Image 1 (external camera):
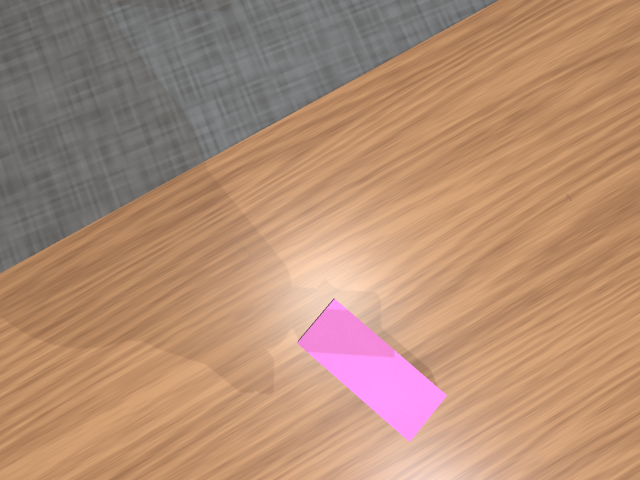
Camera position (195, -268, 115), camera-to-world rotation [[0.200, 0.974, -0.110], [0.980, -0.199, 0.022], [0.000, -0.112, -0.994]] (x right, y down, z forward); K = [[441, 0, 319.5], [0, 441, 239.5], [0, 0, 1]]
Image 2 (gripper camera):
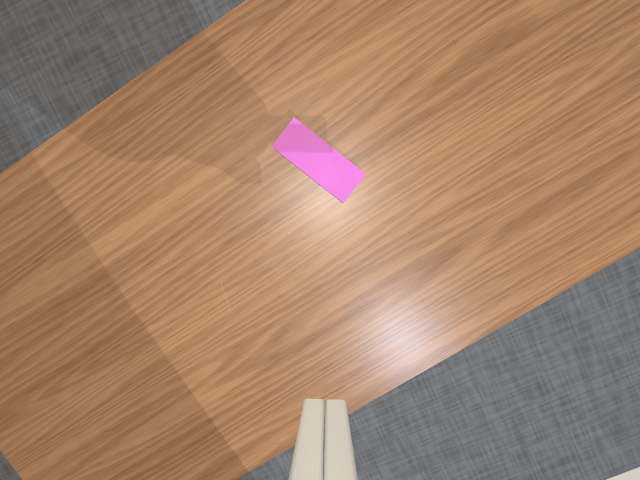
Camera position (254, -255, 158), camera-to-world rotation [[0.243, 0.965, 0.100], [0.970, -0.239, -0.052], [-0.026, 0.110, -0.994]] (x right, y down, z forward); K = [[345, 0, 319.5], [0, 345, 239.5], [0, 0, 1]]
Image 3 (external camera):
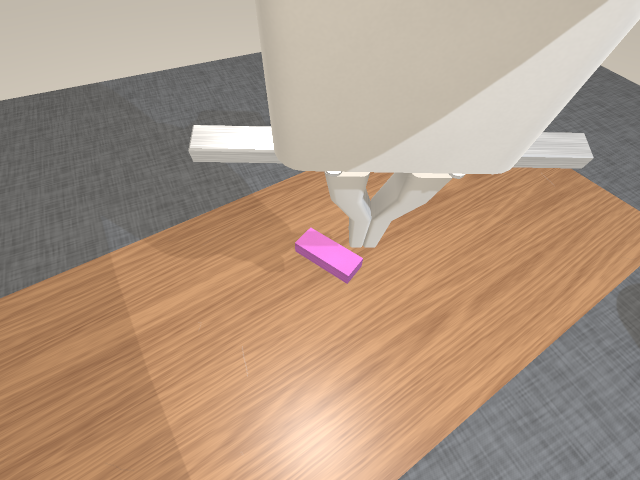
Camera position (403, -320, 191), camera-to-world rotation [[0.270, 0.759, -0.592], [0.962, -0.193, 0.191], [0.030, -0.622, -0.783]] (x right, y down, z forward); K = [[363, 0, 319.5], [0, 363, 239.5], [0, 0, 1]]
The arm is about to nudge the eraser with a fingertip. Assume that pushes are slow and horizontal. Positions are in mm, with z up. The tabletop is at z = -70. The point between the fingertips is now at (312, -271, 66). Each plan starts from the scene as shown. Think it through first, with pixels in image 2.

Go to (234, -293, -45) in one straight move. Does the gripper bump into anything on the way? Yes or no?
Path of the gripper's tip: (324, 414) to (257, 183)
Height above the table: 136 mm to 25 mm
Nothing is in the way.
Answer: No

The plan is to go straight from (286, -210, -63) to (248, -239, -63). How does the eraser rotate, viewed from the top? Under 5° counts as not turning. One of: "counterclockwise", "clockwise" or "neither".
Center of mass: (319, 161)
Path: (409, 232) to (350, 185)
The line of the push goes through the center of mass.
That leaves almost no lever to turn it.
Answer: neither
